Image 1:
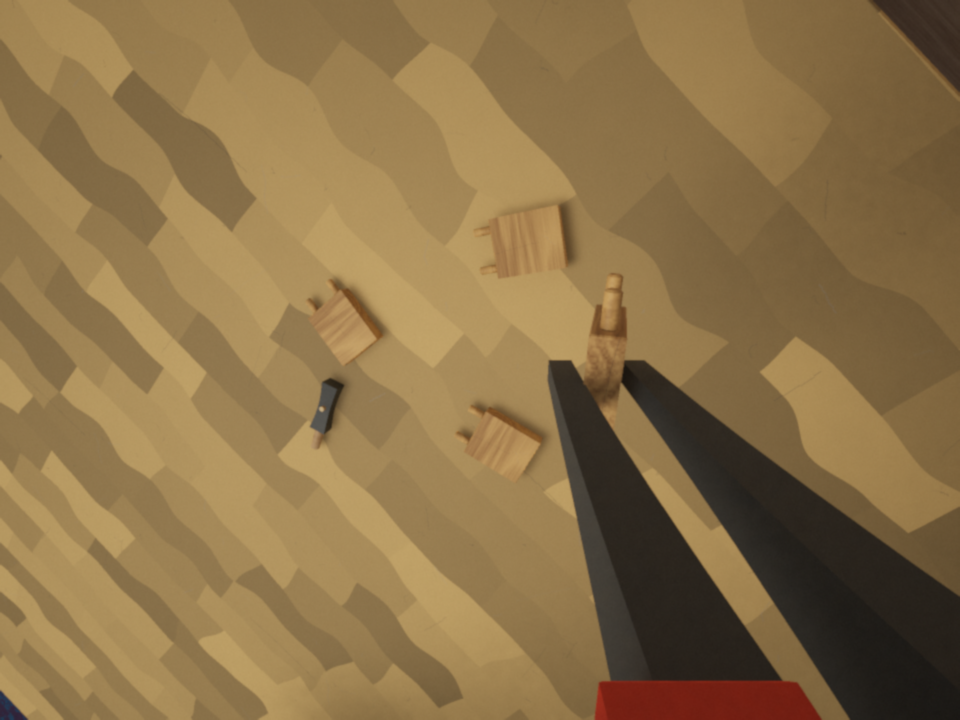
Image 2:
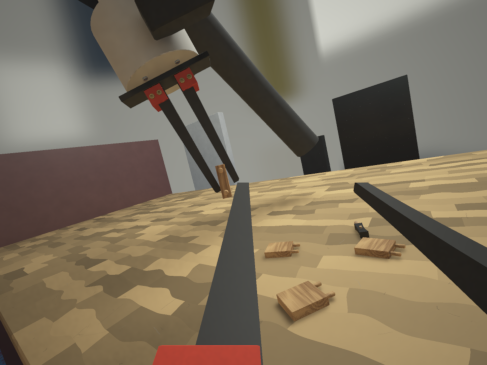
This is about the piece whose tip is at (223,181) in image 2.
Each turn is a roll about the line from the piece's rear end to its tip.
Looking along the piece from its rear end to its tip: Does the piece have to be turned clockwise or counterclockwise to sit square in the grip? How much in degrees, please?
Clockwise, 16 degrees
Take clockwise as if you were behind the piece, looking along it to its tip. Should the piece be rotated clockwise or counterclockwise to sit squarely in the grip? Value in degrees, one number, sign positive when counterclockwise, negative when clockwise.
-16
